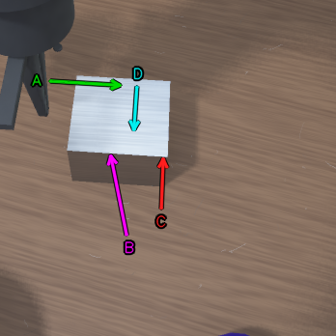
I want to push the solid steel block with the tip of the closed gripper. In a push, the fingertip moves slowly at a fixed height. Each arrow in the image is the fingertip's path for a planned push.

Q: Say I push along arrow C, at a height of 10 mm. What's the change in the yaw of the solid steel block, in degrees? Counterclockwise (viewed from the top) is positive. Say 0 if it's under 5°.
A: 26
